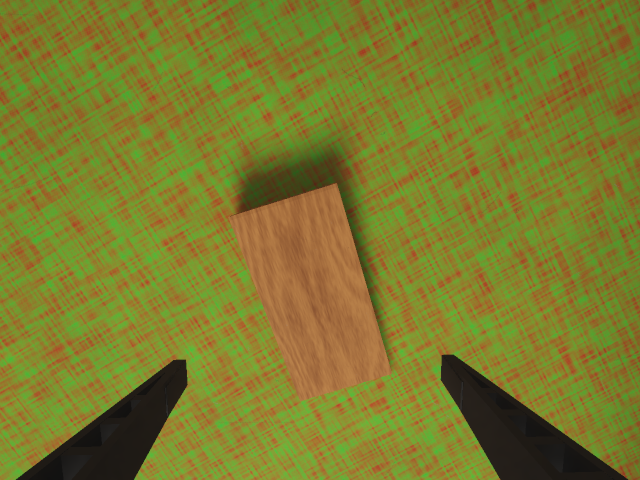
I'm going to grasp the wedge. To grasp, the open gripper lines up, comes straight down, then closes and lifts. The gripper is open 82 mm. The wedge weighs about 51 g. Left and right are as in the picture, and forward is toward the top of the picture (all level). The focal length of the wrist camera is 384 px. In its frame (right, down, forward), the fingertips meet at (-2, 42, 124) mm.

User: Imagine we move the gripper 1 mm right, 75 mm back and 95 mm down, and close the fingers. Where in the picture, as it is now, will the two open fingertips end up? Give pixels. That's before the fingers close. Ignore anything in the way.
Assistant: (246, 411) and (383, 408)

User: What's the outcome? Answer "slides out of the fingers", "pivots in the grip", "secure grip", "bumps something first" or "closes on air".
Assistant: closes on air

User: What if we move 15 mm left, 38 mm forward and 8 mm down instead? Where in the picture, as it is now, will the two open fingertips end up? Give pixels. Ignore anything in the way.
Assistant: (142, 249) and (393, 246)

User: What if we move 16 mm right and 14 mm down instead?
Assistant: (245, 352) and (473, 348)
